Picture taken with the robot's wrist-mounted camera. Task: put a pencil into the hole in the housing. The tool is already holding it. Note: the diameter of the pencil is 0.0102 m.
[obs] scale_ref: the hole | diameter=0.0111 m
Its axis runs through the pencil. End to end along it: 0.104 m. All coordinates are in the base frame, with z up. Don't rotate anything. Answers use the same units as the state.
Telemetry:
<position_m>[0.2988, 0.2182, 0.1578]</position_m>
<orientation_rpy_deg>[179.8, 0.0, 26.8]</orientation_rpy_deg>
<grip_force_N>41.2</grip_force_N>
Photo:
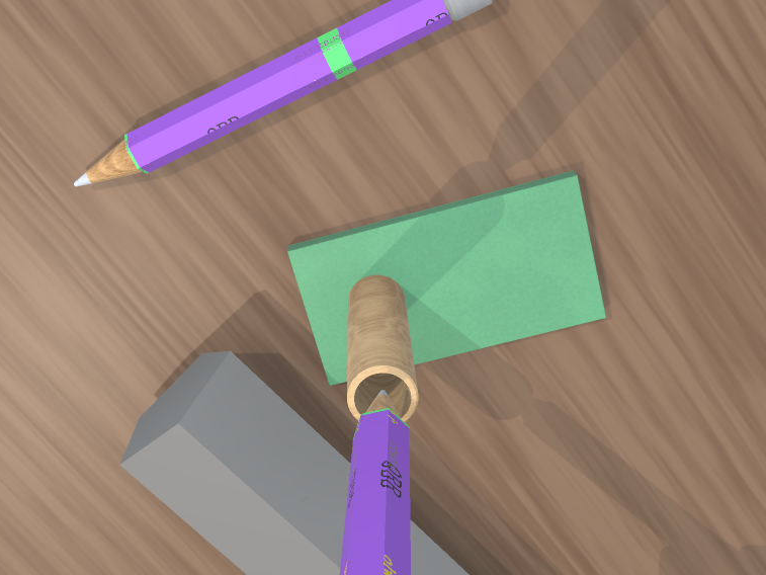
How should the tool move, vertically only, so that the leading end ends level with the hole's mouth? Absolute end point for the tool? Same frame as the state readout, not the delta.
[0.2988, 0.2182, 0.1567]
